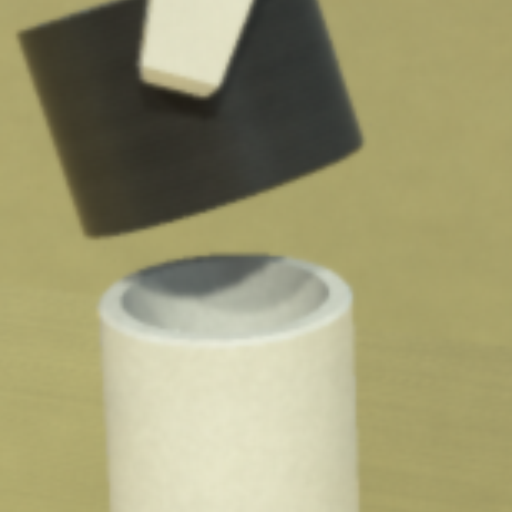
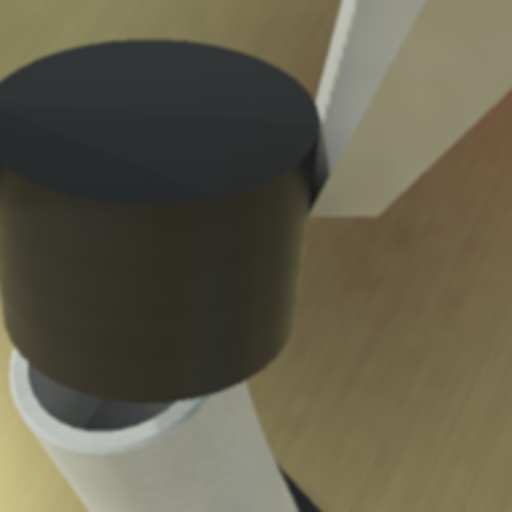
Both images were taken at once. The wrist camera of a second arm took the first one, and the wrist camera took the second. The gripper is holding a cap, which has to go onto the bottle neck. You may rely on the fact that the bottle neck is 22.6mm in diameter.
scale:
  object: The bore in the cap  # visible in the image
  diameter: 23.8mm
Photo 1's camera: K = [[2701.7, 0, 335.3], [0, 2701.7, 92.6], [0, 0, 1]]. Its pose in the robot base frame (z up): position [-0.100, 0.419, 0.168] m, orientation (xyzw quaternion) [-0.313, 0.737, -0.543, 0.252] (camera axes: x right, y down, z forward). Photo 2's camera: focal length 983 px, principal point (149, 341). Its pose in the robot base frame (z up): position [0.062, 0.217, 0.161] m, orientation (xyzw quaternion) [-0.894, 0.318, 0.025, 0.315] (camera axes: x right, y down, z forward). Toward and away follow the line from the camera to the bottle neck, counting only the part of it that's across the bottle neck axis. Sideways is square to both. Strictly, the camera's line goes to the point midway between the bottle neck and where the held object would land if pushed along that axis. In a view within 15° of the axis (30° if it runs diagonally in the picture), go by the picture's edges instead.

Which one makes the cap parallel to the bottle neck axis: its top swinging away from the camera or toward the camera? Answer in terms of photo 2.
Toward

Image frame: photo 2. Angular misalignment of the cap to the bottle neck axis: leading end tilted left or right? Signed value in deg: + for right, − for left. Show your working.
Leading end at (149, 303)
10 mm back along its center line: (149, 211)
If it were straight, that would be at (119, 233)
The difference has a component of 36.9 px right
At about 11.88 px/mm, that's 36.9 / 11.88 = 3.1 mm
Its top leans asin(3.1 / 10) = 18° that way, so its leading end points left
So: -18

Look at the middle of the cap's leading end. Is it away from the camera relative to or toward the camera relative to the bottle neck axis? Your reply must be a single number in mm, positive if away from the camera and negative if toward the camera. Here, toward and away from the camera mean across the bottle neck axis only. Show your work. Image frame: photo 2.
Photo 2: leading end at (149, 303), bottle neck at (115, 350)
Photo 1: leading end at (225, 190), bottle neck at (225, 295)
Let g be the gap along the axis, d the offset away from photo 2's camera, and s the offset to the right in photo 2
s ≈ 4.8 mm
In photo 2 it looks 2.4 mm out along the axis: 0.6 g + 0.8 d - 0.03 s = 2.4
In photo 1 it looks 9.4 mm out along the axis: 0.94 g - 0.15 d + 0.32 s = 9.4
Solving: g = 7.9 mm, d = -2.8 mm
So: -2.8

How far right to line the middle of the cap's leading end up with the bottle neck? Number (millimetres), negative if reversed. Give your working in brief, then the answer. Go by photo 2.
Leading end at (149, 303), bottle neck at (115, 350)
Gap along the axis ≈ 7.9 mm
Pushed straight on, it lands at (169, 349)
Its miss has a component of 48.9 px right
Scale that way ≈ 10.12 px/mm
Offset = 48.9 / 10.12 = 4.8 mm
So: -4.8
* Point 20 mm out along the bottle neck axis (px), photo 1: (215, 79)
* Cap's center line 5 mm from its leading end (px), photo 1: (207, 138)
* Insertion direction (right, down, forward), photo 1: [0.03, 0.96, 0.28]
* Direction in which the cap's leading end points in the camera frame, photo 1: [0.31, 0.95, 0.07]
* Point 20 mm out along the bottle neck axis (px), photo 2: (49, 220)
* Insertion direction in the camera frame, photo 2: [0.25, 0.55, 0.80]
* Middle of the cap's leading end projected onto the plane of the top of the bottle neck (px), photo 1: (229, 273)

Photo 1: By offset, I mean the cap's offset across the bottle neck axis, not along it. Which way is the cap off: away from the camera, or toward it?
away

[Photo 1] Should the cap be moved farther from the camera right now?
No
